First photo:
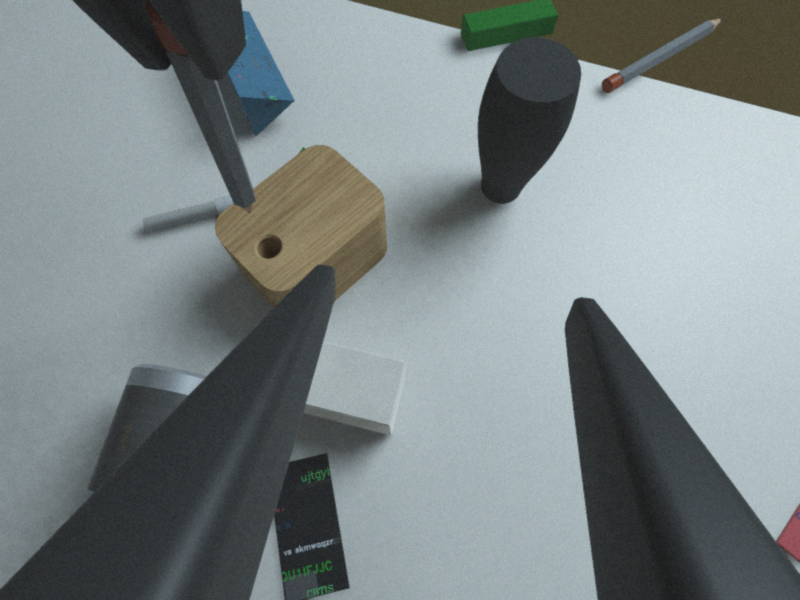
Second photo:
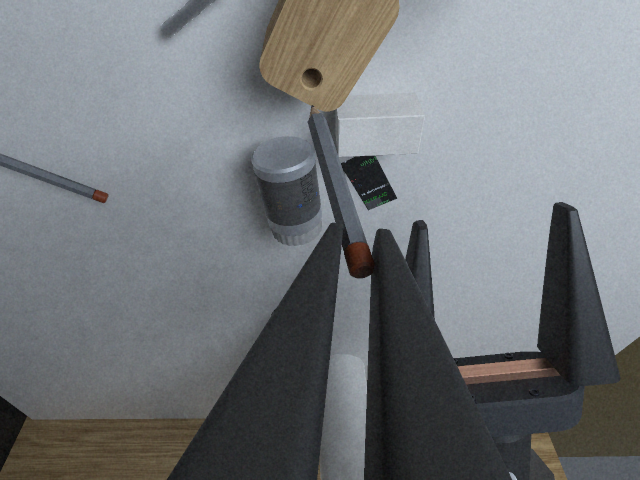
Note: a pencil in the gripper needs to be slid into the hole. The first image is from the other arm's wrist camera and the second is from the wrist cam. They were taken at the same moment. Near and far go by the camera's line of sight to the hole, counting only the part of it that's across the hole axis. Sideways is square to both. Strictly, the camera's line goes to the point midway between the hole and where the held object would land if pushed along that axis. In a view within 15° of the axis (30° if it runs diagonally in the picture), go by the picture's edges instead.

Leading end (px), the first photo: [249, 211]
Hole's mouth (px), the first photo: [268, 247]
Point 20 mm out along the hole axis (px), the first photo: [257, 226]
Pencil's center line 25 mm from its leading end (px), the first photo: [238, 183]
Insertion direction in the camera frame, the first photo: [0.00, 0.36, 0.93]
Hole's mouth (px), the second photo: [311, 79]
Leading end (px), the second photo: [312, 105]
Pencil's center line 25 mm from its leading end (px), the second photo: [320, 133]
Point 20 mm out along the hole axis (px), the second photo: [311, 95]
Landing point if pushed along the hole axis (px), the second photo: [311, 79]
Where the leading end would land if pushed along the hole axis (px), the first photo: [268, 247]
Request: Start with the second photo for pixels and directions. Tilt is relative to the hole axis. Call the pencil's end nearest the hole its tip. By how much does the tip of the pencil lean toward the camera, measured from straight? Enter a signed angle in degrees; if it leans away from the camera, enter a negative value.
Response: 5°
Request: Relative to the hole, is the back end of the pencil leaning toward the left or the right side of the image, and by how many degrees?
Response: Toward the right side, 9 degrees
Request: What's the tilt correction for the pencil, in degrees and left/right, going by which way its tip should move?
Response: 9° right
